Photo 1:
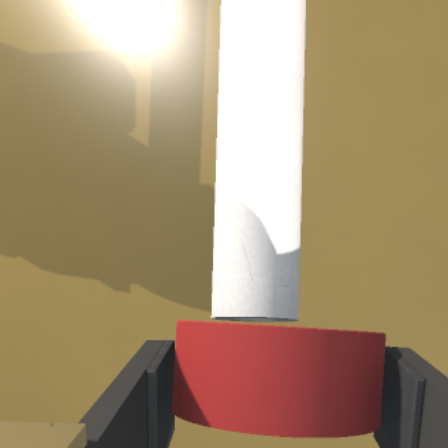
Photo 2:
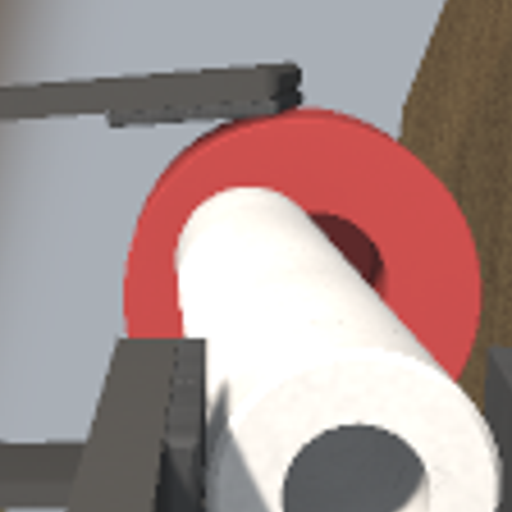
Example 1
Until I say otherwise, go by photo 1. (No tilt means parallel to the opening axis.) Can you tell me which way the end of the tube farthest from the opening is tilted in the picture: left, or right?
Left
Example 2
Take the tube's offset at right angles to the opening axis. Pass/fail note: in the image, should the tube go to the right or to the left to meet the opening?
To the right
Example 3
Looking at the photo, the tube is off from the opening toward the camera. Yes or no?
Yes
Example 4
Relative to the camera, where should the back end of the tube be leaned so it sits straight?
Toward the camera
